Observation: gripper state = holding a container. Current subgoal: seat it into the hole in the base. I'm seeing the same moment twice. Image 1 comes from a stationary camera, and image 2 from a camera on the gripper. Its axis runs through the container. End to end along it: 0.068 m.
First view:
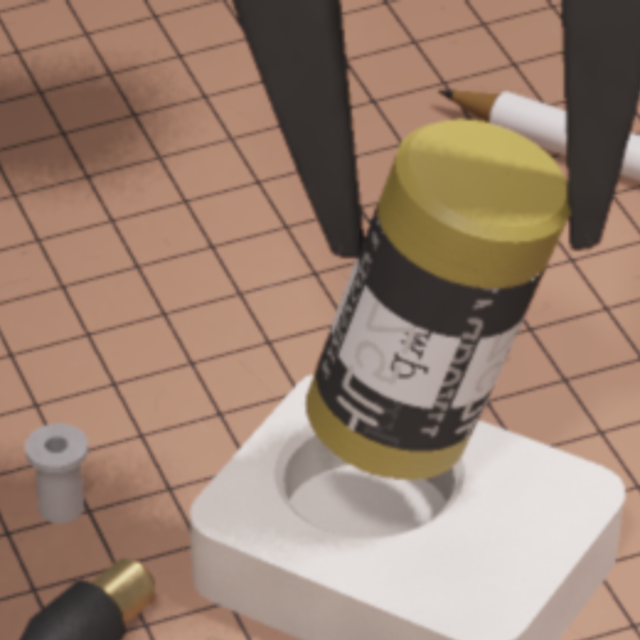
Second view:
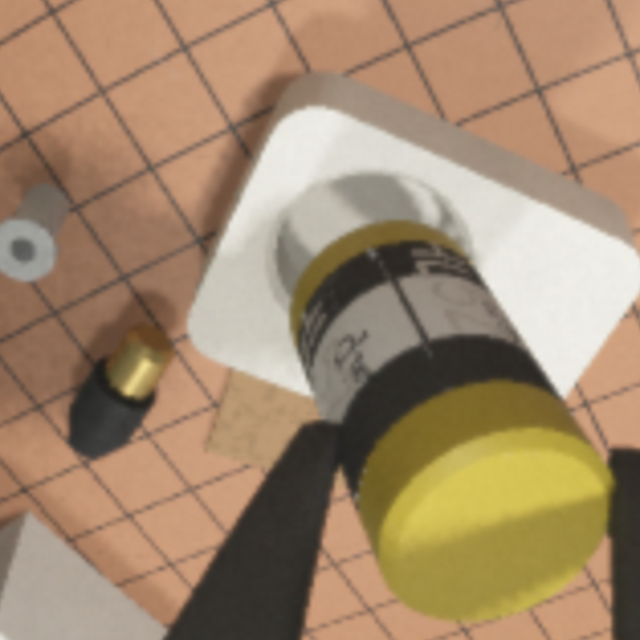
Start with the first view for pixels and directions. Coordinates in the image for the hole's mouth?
[369, 472]
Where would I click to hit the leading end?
[383, 426]
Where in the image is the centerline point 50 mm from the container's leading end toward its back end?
[458, 243]
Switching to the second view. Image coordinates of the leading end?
[382, 302]
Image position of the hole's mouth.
[369, 263]
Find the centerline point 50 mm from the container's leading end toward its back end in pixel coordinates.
[465, 465]
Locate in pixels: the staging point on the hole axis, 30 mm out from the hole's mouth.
[366, 350]
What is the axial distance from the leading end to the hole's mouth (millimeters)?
13.7 mm
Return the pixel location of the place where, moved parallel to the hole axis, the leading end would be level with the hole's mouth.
[383, 265]
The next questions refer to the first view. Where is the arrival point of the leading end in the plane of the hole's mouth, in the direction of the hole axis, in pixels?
[381, 474]
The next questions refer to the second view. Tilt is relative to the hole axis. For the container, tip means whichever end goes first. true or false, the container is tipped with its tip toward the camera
false
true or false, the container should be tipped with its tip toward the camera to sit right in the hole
true
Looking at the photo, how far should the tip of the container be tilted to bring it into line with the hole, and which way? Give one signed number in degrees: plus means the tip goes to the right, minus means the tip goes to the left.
15.2°
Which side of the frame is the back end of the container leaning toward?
Right
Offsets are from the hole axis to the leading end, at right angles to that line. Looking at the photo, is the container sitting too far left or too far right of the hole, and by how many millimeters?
Too far right, 2.6 mm
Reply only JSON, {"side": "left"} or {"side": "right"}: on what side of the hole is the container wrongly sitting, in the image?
{"side": "right"}
